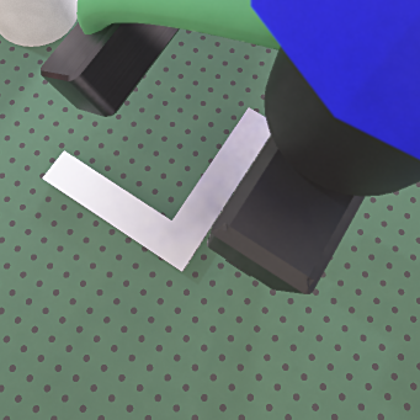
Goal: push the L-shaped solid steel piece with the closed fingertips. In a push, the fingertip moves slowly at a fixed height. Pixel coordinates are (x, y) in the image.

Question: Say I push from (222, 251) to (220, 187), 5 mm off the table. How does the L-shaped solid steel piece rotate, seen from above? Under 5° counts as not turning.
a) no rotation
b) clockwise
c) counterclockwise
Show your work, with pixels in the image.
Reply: In the image, it goes mostly up.
The center of mass is at (171, 193).
The push's line passes right of the center of mass.
Pushing up, right of the center of mass, turns it counterclockwise.
Answer: c
